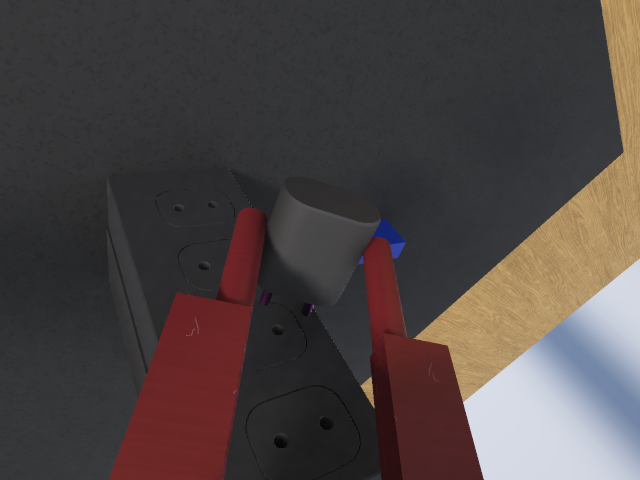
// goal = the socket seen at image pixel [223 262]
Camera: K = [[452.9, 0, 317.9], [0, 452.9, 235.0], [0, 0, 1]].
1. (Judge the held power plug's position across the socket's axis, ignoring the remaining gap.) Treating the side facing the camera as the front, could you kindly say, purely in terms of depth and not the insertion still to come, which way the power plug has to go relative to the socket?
Toward the back
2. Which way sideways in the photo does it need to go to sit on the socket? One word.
left
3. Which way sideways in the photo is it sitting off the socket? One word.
right
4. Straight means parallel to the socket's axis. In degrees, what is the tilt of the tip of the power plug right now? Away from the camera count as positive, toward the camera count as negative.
-4°
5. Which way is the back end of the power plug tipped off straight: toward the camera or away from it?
The back end is tipped away from the camera.
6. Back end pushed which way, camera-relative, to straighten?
Toward the camera.
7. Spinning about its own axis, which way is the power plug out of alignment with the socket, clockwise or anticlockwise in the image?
It's out clockwise.
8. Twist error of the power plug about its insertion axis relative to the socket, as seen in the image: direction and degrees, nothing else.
clockwise 29°
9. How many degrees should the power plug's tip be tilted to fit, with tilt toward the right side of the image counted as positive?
6°
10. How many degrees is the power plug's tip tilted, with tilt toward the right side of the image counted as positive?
-6°
